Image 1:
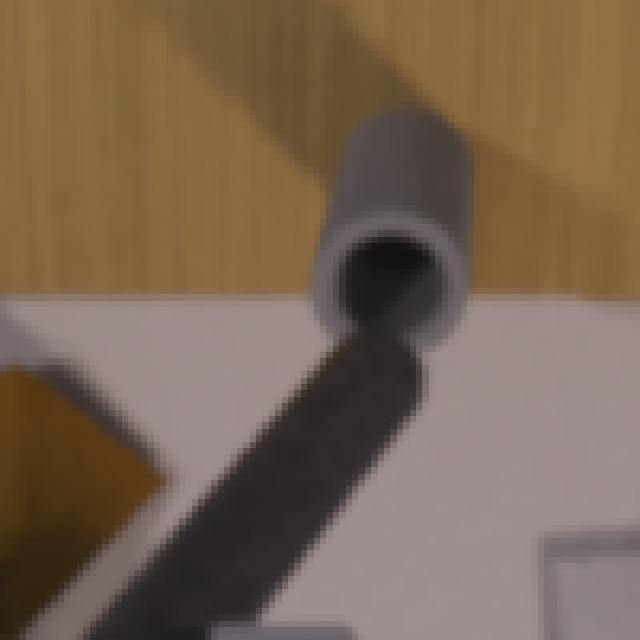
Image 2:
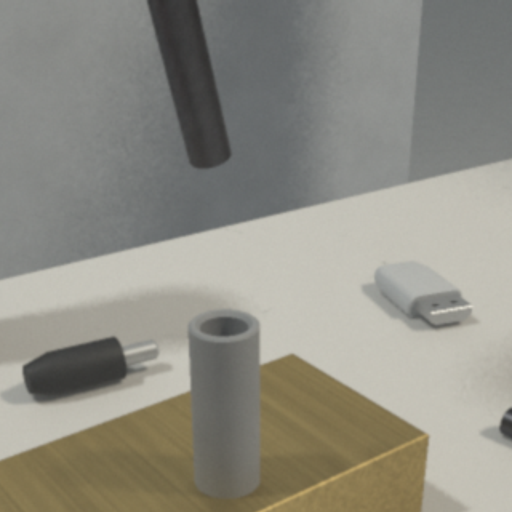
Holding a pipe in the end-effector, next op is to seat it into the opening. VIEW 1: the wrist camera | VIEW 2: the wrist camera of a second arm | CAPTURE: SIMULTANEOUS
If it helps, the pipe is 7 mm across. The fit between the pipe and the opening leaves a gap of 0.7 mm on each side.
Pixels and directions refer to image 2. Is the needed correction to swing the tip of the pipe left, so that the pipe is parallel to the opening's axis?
yes

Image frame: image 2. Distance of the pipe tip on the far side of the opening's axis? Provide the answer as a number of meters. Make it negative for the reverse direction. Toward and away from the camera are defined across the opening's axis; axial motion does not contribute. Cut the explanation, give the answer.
+0.0029

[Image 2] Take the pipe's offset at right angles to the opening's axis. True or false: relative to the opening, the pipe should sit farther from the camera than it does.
False

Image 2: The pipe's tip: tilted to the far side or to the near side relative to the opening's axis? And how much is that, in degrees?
13.3° to the far side

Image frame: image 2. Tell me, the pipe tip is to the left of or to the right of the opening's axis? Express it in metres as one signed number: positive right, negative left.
-0.0016

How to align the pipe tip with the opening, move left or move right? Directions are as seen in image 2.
right
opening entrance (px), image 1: (389, 288)
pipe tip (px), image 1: (376, 377)
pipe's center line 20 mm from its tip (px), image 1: (262, 517)
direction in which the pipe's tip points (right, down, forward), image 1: [0.45, -0.53, 0.72]
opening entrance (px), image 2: (224, 323)
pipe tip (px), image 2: (210, 156)
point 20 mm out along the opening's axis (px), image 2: (221, 212)
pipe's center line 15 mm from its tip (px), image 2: (188, 69)
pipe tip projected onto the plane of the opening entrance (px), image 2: (214, 316)
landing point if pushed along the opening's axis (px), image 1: (394, 247)

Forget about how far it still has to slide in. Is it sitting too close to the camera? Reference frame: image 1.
Yes

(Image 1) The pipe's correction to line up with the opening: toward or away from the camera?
Away
